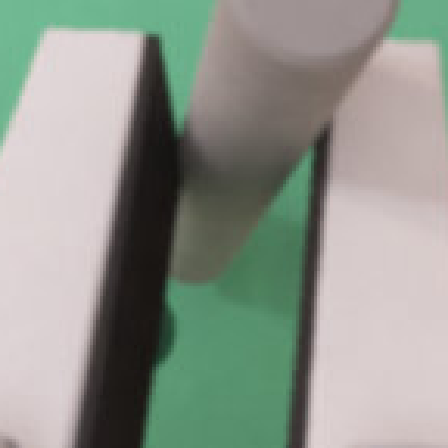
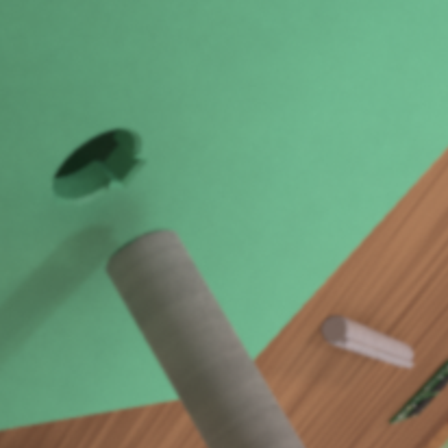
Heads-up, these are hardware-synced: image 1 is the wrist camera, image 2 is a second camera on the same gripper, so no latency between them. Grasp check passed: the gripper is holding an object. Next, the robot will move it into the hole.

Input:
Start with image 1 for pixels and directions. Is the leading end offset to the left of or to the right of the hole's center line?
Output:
right

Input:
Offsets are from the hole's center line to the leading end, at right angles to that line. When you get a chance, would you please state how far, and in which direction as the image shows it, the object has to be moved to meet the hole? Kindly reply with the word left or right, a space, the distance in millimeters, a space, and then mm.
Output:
left 6.1 mm
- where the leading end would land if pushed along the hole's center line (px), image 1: [199, 250]
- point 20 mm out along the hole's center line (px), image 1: [83, 308]

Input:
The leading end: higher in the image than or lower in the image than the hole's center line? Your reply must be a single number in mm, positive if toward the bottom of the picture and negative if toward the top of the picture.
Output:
-7.2

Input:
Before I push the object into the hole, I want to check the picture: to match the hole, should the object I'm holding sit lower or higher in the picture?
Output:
lower
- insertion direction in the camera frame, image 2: [-0.67, -0.70, 0.25]
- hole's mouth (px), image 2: [97, 167]
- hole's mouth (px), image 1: [129, 329]

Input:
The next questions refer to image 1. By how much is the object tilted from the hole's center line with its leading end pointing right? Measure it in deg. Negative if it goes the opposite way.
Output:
-11

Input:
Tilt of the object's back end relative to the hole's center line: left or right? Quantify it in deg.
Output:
right, 11°
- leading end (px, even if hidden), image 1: [193, 244]
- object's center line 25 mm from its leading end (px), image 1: [216, 196]
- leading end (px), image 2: [139, 248]

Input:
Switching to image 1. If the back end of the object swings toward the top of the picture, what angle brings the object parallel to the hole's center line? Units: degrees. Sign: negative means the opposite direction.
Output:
-1

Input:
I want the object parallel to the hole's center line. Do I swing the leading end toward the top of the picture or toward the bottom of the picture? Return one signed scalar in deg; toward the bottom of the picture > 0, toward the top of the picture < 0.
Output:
-1
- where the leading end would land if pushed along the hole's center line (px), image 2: [113, 218]
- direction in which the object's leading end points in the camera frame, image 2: [-0.53, -0.83, 0.18]
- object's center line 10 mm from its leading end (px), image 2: [192, 338]
